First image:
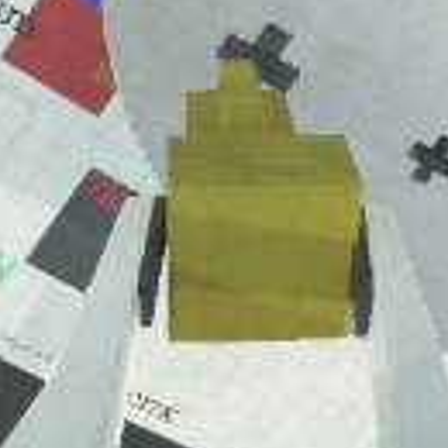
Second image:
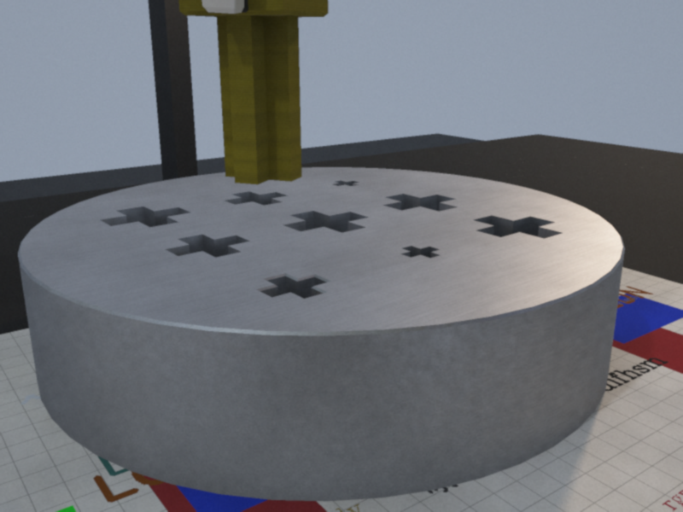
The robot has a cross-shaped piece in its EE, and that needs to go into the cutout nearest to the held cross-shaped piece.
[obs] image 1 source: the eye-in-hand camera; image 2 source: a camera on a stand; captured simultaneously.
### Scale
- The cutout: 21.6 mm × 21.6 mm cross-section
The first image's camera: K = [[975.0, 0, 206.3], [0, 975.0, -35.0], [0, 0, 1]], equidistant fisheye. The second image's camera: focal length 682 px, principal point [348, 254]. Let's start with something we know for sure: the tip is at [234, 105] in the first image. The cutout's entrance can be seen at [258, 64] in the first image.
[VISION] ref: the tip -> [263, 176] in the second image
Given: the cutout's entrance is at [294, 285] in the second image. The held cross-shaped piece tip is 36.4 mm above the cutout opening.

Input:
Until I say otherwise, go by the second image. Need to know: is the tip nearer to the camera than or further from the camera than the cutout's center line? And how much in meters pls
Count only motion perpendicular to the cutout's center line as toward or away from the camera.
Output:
0.0059 m nearer

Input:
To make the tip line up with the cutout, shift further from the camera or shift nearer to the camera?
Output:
further

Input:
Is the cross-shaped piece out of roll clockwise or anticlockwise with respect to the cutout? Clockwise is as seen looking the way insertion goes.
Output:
anticlockwise

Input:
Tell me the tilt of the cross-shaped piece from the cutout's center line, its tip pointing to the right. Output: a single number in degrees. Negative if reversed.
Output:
0

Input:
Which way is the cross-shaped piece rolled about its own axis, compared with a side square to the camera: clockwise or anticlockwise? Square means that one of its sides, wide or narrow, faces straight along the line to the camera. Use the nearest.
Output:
clockwise

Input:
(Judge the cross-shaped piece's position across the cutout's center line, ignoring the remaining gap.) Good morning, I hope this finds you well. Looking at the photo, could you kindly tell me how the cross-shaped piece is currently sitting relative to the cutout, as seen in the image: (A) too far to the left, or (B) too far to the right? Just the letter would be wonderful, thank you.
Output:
A

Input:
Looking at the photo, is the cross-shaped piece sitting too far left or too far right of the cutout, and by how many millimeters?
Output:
Too far left, 8.4 mm
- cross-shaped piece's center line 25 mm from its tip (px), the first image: [243, 158]
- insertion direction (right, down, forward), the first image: [-0.05, -0.27, 0.96]
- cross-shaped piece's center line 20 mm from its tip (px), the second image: [260, 107]
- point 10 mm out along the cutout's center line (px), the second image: [293, 255]
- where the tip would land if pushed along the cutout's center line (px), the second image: [267, 292]
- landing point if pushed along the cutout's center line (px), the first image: [223, 46]

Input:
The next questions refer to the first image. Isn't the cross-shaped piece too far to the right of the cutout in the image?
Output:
No

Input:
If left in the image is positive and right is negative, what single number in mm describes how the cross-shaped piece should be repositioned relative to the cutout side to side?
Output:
-7.6 mm
